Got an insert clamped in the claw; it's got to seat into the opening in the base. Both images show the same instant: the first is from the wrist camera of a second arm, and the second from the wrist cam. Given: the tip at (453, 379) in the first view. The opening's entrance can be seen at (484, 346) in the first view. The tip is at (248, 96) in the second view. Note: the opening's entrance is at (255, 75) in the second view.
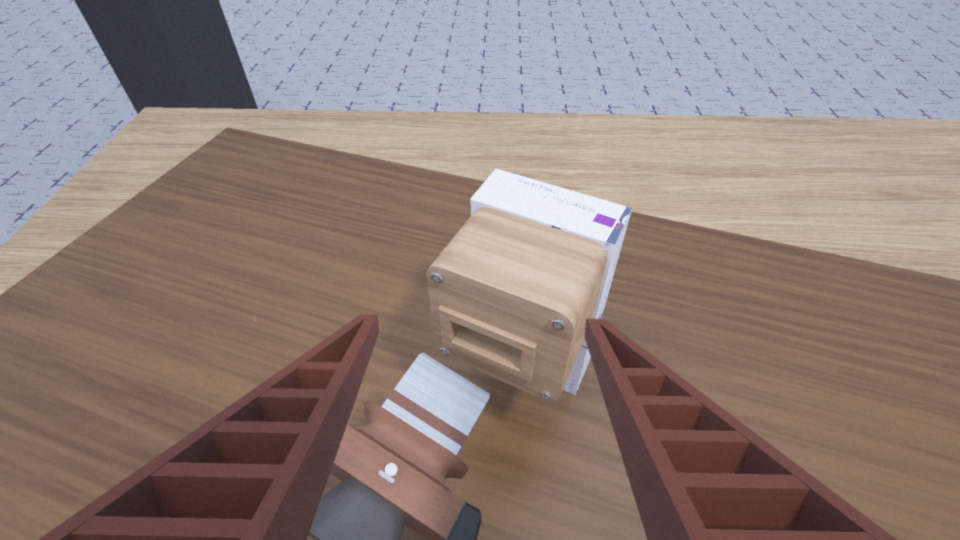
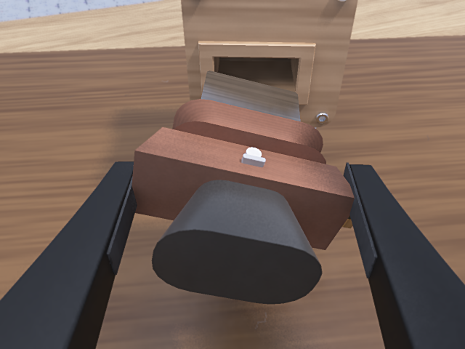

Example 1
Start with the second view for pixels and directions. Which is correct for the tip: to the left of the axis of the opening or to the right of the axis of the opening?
Left
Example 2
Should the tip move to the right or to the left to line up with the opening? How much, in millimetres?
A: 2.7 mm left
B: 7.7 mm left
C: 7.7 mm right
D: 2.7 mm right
D
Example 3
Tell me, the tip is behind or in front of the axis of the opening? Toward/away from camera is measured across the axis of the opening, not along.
In front
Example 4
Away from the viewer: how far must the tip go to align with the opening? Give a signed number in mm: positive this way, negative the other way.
+3.4
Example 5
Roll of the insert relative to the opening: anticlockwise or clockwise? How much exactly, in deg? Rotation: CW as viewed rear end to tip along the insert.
14° clockwise
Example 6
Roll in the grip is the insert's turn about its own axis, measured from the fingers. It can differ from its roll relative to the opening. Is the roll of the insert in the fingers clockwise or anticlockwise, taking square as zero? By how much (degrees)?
14° clockwise
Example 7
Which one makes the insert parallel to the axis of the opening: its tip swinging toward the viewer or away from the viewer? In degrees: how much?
2° away
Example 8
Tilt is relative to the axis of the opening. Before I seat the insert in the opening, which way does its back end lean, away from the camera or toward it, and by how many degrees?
Away from the camera, by 2 degrees.
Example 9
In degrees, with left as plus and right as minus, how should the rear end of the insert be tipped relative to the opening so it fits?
-2°
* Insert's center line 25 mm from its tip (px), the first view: (416, 436)
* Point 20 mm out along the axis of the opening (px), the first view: (461, 385)
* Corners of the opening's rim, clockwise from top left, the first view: (450, 321), (521, 350), (519, 370), (452, 341)
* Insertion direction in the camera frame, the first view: [0.46, -0.65, 0.61]
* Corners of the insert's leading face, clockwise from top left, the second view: (209, 70), (295, 92), (283, 120), (202, 101)
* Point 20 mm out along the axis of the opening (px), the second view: (256, 104)
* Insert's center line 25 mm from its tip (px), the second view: (245, 145)
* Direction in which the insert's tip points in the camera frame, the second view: [0.05, -0.69, 0.72]
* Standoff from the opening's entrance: 20.7 mm
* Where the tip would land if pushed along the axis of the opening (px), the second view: (248, 67)
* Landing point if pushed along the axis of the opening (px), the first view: (478, 338)
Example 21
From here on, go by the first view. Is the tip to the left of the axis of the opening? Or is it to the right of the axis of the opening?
Left
